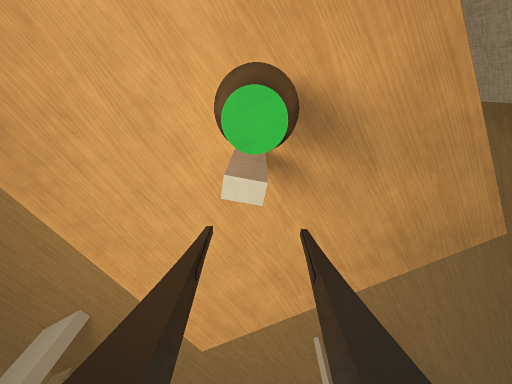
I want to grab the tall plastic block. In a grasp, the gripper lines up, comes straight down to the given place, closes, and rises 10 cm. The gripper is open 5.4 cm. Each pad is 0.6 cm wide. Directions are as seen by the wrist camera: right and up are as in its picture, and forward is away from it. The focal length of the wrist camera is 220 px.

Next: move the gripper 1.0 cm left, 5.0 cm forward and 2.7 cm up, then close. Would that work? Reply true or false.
true

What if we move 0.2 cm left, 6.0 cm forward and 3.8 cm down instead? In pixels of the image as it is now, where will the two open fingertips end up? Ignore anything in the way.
[224, 260] and [284, 262]
